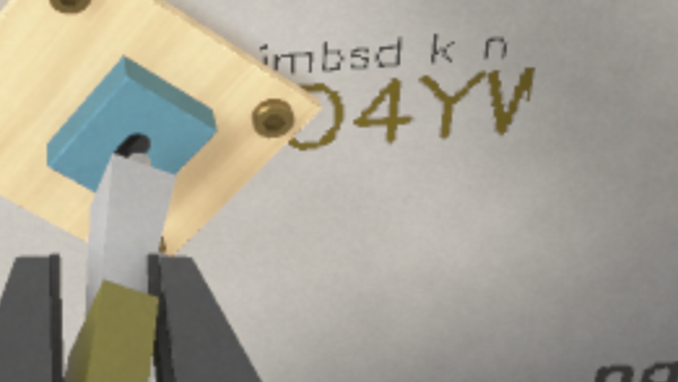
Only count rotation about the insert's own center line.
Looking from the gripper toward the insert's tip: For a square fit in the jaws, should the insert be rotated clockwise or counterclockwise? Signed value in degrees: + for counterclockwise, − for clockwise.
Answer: 17
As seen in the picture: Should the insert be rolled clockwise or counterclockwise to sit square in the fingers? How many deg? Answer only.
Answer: Counterclockwise, 17°
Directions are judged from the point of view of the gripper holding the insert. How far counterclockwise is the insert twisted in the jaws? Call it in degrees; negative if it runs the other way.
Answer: -17
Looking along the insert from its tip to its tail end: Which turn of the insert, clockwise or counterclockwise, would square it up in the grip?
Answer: Clockwise
